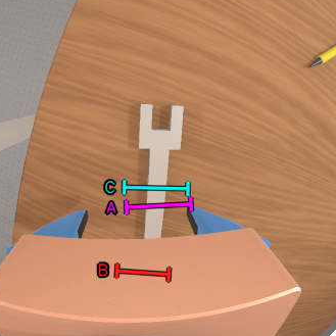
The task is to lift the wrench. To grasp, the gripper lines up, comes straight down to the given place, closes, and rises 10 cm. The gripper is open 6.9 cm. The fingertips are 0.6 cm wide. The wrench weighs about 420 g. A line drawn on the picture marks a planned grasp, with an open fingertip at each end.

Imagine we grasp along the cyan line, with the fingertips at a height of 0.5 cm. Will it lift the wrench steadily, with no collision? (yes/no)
yes
